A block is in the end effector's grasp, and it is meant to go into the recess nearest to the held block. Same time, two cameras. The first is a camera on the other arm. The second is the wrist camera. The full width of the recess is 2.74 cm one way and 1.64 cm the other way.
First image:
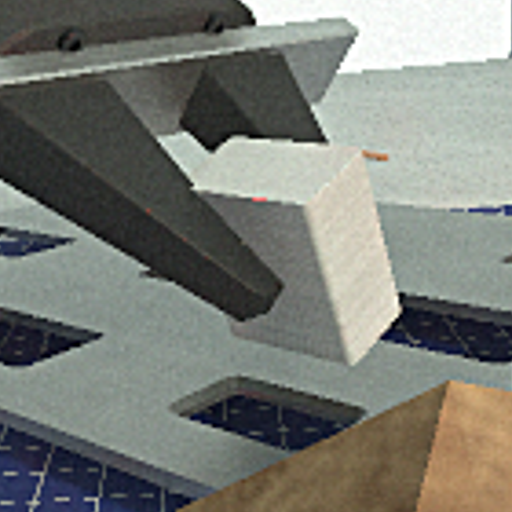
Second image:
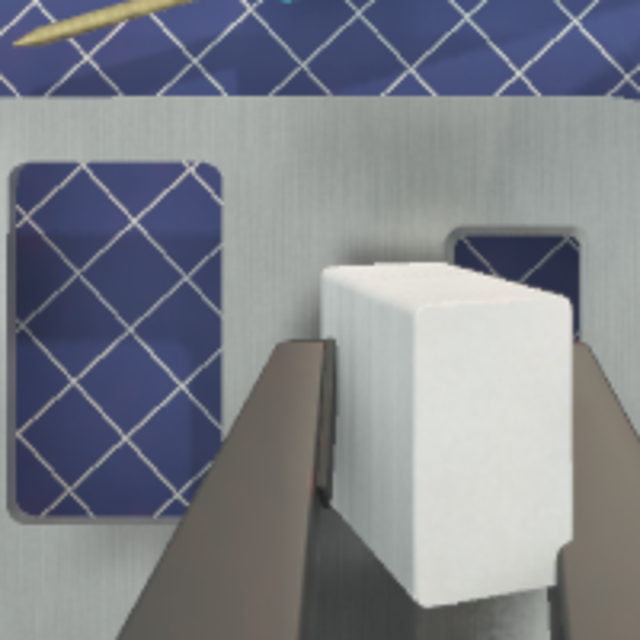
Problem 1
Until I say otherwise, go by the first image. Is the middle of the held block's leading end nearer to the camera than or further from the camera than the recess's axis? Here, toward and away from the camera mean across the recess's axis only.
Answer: further

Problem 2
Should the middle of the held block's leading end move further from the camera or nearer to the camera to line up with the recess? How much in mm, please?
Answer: nearer, 14.1 mm

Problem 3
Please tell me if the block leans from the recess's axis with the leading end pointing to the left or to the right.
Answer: right

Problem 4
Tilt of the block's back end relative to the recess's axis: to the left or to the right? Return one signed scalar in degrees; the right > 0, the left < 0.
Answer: -13

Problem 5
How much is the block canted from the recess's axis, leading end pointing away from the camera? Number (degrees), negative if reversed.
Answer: 17

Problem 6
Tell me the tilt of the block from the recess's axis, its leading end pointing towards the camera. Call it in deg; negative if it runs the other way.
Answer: -17

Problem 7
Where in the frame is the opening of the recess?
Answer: (264, 410)

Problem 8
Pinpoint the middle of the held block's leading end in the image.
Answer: (314, 323)

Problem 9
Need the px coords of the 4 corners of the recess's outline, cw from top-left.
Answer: (171, 408), (235, 377), (362, 412), (299, 449)

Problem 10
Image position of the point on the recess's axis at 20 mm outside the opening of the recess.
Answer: (258, 294)

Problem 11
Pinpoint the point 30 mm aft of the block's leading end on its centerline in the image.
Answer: (267, 174)

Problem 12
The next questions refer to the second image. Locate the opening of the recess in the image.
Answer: (518, 344)

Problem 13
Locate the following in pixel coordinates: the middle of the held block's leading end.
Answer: (384, 377)

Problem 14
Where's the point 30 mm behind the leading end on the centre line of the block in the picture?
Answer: (490, 444)

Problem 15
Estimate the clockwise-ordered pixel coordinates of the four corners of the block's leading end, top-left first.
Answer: (320, 267), (446, 261), (446, 483), (320, 499)

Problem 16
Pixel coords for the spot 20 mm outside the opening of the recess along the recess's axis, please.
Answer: (533, 381)

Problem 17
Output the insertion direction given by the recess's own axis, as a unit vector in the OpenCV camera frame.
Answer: [0.01, 0.01, 1.00]

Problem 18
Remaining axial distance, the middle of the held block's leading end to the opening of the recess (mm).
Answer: 9.9 mm

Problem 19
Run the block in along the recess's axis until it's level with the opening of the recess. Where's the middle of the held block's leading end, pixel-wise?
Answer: (388, 359)

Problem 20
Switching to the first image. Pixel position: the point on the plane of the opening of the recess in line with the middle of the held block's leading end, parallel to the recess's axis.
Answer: (316, 375)

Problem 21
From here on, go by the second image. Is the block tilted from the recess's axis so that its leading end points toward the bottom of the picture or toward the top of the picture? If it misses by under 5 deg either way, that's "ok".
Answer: ok
